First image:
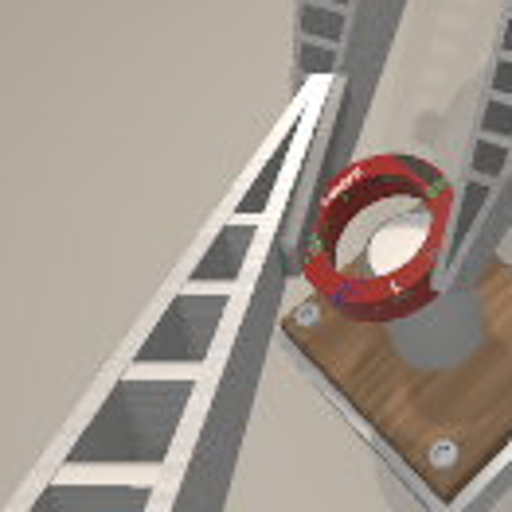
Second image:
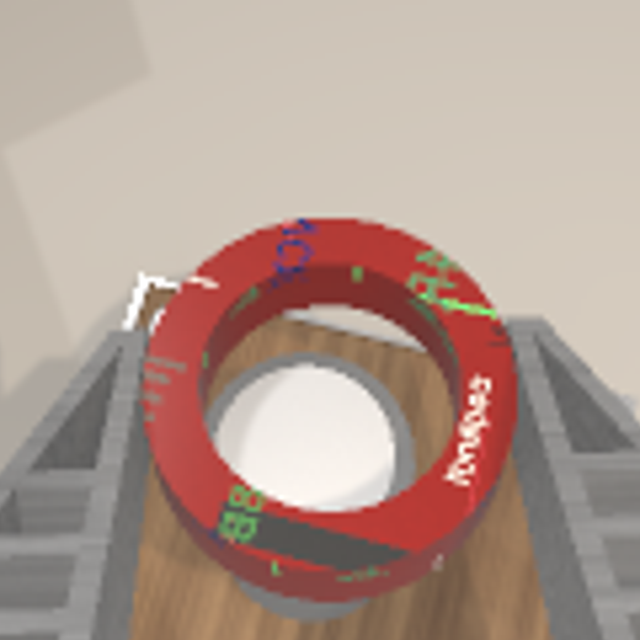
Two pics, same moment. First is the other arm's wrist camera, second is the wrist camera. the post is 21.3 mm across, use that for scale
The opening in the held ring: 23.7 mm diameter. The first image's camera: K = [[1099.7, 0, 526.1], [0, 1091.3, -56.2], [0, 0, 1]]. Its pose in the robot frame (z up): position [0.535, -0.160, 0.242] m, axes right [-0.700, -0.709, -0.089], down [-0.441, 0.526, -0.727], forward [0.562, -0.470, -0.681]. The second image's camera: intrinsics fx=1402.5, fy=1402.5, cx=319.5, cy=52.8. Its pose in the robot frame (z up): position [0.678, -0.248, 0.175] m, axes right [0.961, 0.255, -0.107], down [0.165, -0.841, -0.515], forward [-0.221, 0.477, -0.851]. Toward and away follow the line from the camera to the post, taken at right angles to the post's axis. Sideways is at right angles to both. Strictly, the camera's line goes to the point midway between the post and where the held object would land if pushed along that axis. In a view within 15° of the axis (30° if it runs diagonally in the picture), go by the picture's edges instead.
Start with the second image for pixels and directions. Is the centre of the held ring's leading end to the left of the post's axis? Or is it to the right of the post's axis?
Right
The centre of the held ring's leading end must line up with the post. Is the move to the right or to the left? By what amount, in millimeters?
Left, 2.4 mm
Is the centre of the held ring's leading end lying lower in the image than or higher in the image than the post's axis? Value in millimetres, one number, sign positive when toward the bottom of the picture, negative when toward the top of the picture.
-2.7
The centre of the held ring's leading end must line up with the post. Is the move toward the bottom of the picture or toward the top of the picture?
Down
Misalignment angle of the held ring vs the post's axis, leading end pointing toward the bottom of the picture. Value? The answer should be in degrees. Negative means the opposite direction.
7.3
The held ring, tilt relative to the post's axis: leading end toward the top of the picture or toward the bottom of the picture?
Down
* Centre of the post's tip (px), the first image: (409,246)
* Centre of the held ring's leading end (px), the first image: (389,246)
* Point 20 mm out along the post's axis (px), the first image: (386,186)
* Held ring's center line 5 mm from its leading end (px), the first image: (381,233)
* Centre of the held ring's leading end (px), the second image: (329,419)
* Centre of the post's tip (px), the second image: (304,454)
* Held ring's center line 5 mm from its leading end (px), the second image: (329,397)
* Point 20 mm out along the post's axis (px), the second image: (296,394)
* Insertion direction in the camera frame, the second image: [0.02, 0.50, 0.87]
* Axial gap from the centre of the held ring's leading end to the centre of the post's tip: 2.2 mm
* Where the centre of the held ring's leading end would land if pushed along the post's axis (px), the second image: (329,425)
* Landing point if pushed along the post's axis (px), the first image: (392,252)
